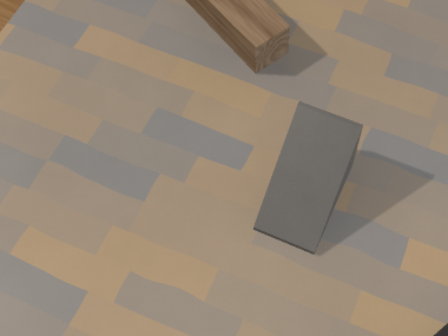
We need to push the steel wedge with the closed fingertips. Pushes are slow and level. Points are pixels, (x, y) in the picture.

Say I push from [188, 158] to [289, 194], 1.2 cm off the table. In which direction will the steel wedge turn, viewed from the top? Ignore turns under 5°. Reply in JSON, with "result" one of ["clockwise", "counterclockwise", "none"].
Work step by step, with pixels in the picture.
In the picture, it goes mostly right.
The center of mass is at [311, 171].
The push's line passes below the center of mass.
Pushing right, below the center of mass, turns it counterclockwise.
Answer: {"result": "counterclockwise"}
